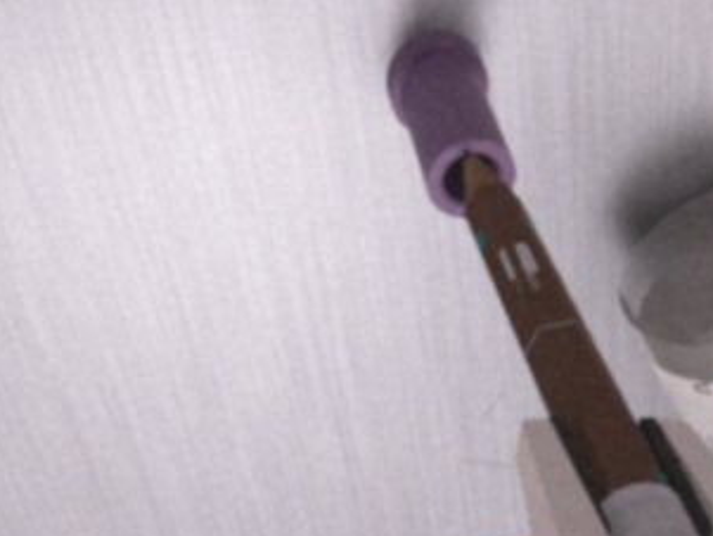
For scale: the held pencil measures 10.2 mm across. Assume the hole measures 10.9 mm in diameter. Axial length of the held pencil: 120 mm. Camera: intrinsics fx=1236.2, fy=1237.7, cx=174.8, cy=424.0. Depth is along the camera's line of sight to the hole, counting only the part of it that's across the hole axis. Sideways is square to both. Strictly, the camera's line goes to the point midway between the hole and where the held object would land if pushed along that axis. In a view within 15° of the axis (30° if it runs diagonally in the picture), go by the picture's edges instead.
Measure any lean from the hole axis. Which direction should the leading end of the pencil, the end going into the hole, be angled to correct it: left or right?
right

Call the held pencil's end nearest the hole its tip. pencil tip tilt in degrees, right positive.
-2.2

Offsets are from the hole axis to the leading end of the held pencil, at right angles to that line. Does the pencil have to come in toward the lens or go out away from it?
out

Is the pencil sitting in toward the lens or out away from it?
in

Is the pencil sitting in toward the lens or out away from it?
in

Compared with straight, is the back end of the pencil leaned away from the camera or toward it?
Toward the camera

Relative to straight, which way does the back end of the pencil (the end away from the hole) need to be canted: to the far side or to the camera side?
Far side
